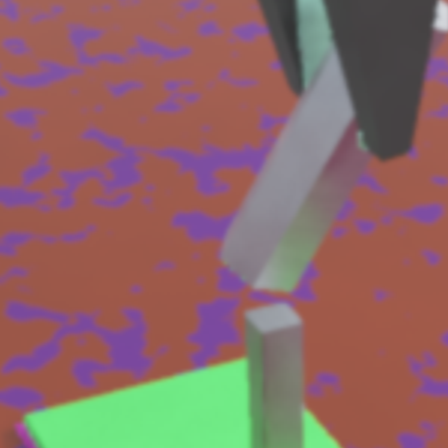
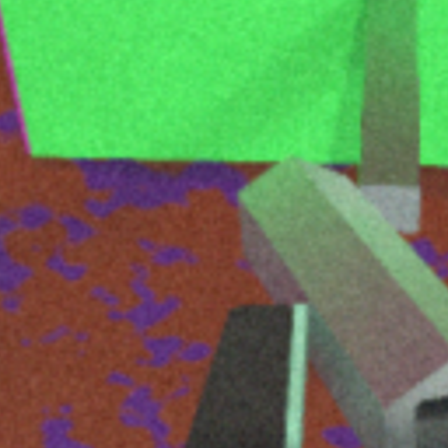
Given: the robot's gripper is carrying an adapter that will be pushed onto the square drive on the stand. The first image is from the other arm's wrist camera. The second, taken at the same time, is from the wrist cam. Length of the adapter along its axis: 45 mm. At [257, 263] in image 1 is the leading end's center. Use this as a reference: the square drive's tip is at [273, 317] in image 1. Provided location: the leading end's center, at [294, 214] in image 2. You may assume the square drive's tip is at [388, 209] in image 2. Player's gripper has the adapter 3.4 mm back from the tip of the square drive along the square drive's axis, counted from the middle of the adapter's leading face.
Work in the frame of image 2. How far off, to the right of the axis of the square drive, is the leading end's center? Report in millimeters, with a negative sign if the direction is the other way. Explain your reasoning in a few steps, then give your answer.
Leading end at [294, 214], square drive at [388, 209]
Gap along the axis ≈ 3.4 mm
Pushed straight on, it lands at [295, 191]
Its miss has a component of 93.9 px to the left
Scale that way ≈ 9.66 px/mm
Offset = 93.9 / 9.66 = 9.7 mm
=> -9.7

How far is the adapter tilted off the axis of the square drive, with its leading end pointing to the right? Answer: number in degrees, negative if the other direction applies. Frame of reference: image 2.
-18

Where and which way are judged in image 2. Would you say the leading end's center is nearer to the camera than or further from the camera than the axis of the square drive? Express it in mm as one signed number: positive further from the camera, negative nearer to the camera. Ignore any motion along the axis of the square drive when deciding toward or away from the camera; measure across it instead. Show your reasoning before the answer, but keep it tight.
Image 2: leading end at [294, 214], square drive at [388, 209]
Image 1: leading end at [257, 263], square drive at [273, 317]
Let g be the gap along the axis, d the offset away from image 2's camera, and s the offset to the right in image 2
s ≈ -9.7 mm
In image 2 it looks 0.6 mm out along the axis: 0.67 g + 0.74 d + 0.04 s = 0.6
In image 1 it looks 7.7 mm out along the axis: 0.87 g - 0.19 d - 0.46 s = 7.7
Solving: g = 3.4 mm, d = -1.7 mm
=> -1.7

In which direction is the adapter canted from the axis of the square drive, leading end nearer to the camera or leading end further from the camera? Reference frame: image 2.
Further
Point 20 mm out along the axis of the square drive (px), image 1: [269, 184]
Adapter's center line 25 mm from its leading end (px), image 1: [336, 127]
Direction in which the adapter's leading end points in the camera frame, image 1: [-0.47, 0.67, 0.58]
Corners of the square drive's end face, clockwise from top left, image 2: [358, 185], [420, 186], [418, 232], [358, 230]
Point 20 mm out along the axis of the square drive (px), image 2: [387, 352]
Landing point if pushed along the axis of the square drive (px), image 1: [258, 284]

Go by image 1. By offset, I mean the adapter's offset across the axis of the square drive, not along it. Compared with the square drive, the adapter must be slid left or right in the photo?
Right

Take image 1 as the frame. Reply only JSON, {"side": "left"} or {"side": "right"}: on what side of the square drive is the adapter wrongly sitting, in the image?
{"side": "left"}

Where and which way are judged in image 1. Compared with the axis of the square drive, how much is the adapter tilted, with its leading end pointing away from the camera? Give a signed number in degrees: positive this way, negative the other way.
10

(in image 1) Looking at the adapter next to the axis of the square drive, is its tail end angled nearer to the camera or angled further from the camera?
Nearer
